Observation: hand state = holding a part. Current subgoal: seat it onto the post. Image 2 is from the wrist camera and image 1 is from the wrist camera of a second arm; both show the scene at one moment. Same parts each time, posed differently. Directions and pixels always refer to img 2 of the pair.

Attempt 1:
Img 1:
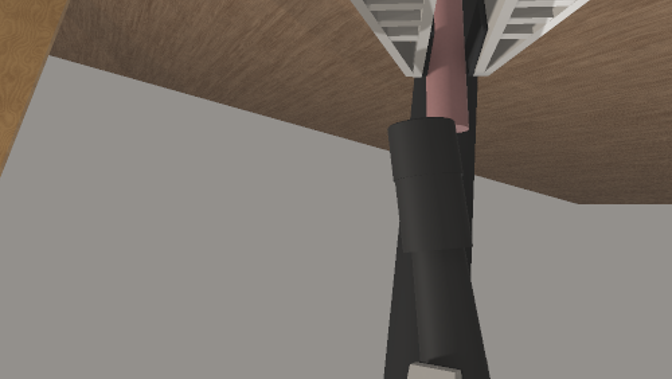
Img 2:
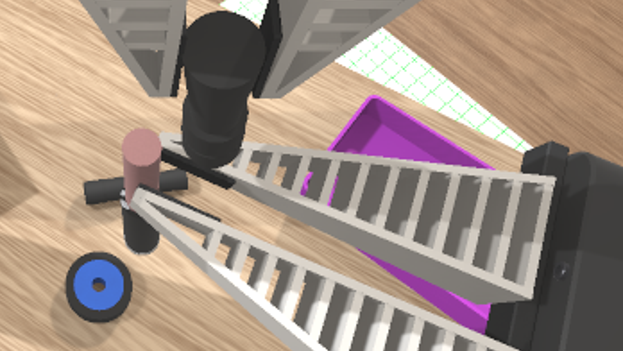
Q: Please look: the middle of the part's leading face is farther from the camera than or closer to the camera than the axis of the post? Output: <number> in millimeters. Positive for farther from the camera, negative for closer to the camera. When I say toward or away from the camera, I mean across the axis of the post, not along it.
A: 4.0

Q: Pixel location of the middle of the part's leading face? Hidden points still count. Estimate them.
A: [211, 139]

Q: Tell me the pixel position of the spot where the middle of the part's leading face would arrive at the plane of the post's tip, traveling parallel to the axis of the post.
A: [210, 142]

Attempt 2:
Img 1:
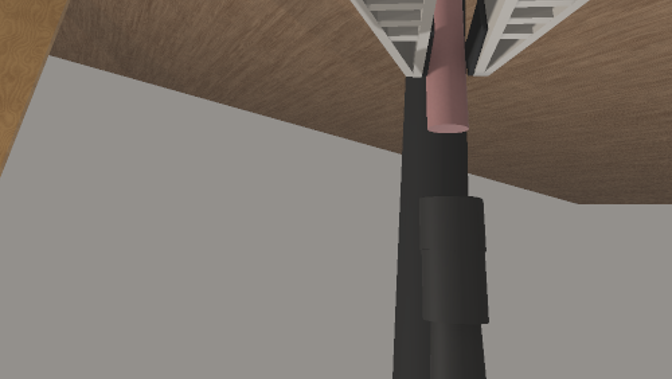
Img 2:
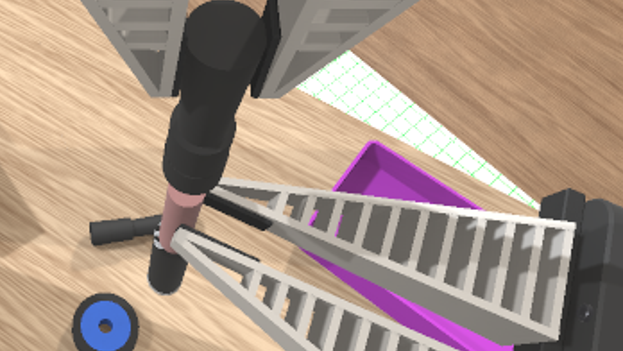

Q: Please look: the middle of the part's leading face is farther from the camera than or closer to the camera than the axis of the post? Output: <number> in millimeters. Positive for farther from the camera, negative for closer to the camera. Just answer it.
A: 0.0

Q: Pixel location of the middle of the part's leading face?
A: [192, 166]

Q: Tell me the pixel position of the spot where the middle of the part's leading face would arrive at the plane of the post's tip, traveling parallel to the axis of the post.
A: [186, 188]

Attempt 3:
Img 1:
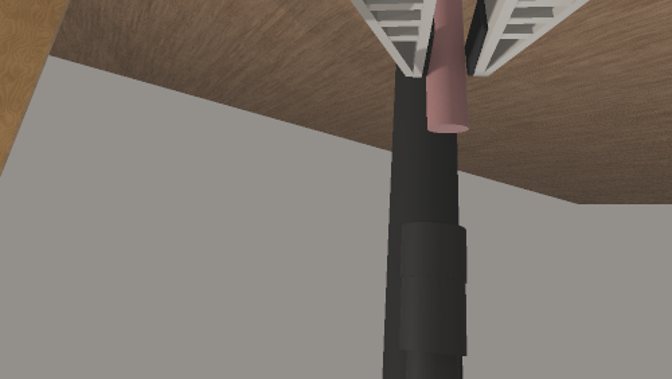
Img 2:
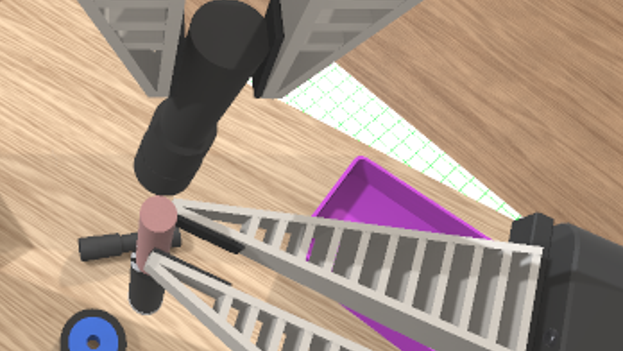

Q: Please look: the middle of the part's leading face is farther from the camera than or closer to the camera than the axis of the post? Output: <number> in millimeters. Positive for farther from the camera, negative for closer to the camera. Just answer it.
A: 4.5

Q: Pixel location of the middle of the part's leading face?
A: [163, 167]

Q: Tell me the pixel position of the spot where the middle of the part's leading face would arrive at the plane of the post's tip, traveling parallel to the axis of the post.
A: [158, 198]

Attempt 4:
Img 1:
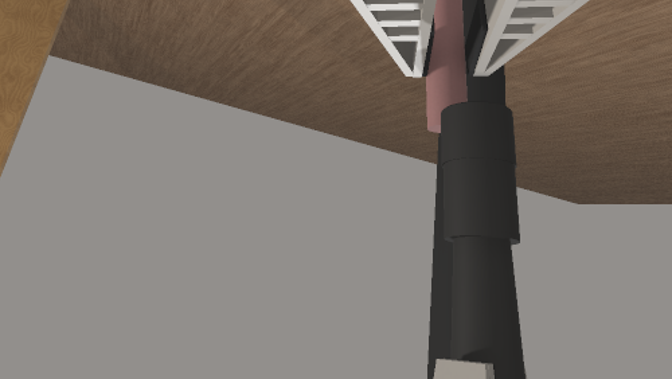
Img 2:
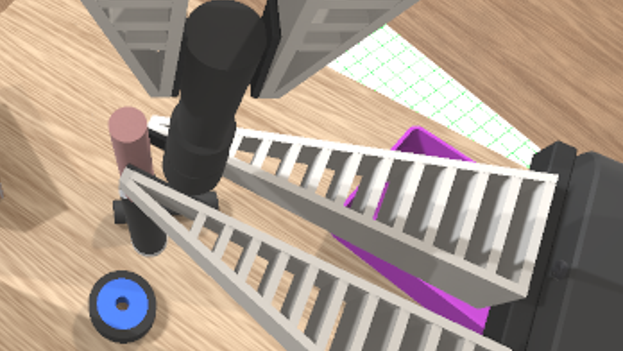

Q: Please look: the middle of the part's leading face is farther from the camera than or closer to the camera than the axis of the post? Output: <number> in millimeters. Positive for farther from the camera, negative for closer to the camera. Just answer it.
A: -14.2

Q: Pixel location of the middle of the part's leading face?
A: [192, 166]

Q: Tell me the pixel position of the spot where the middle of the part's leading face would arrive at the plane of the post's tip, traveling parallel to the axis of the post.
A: [192, 167]

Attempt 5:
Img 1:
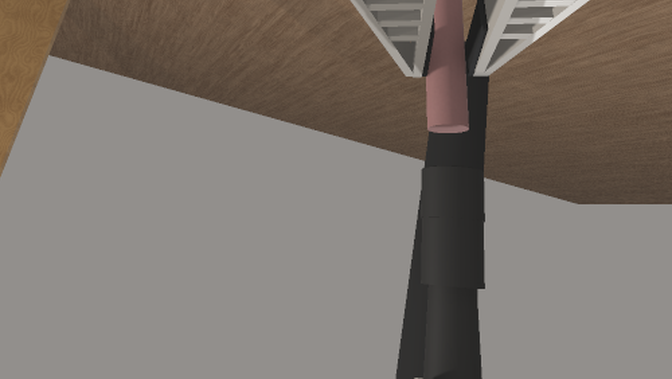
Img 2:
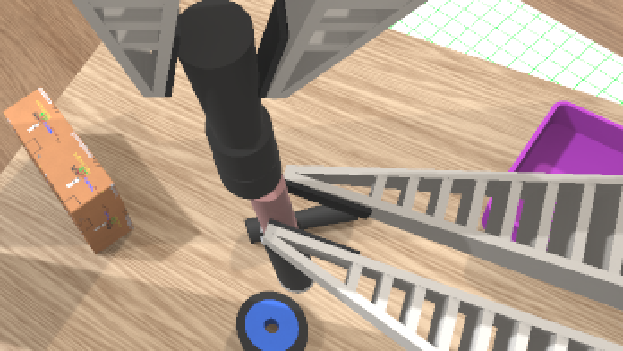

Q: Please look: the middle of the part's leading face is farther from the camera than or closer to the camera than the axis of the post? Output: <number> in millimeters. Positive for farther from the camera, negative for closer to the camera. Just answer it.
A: 0.5

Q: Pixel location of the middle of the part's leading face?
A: [250, 170]

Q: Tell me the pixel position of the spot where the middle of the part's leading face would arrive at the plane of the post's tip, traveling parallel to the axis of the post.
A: [255, 183]

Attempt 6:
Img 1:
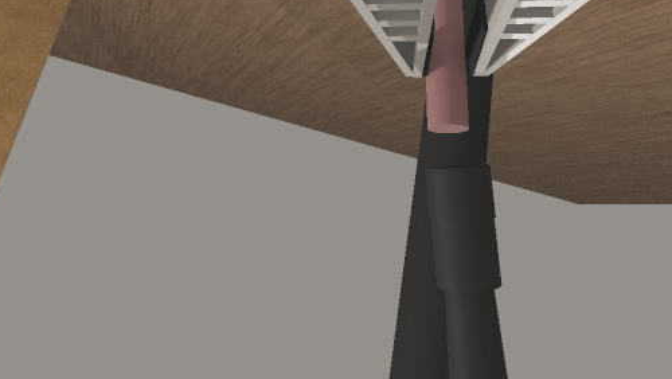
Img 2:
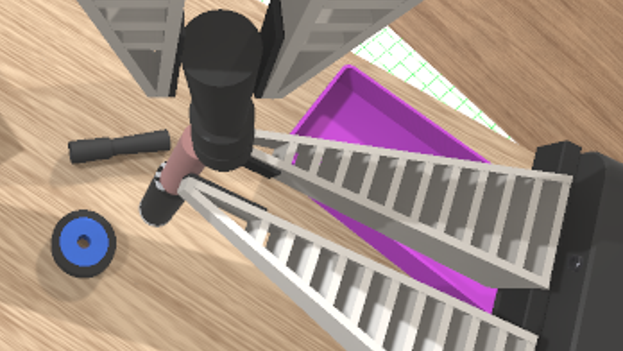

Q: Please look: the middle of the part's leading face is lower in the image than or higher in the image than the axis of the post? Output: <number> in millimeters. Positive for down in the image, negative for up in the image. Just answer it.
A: 3.2

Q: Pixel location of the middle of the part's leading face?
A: [222, 142]

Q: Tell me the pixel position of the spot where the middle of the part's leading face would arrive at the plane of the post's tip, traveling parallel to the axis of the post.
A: [215, 152]
